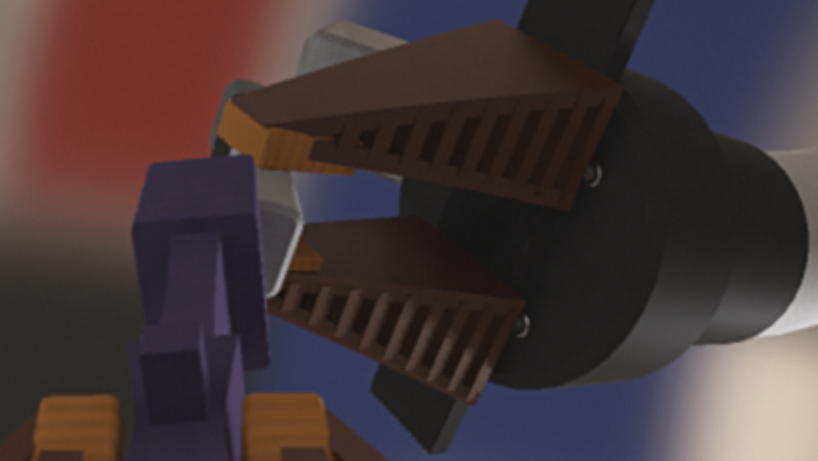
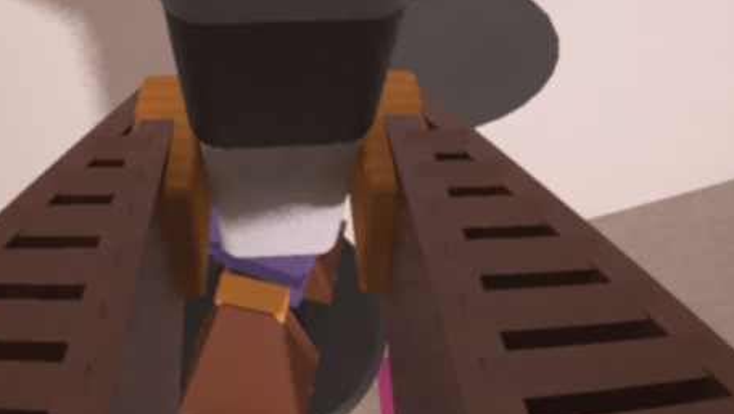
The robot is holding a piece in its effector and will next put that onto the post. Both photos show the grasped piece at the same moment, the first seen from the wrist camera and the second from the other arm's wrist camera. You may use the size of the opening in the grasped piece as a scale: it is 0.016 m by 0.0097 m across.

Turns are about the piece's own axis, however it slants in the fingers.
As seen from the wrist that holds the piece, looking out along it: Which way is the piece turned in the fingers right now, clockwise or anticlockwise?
Anticlockwise

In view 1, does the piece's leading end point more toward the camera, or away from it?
Away

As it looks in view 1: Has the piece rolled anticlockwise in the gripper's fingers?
Yes
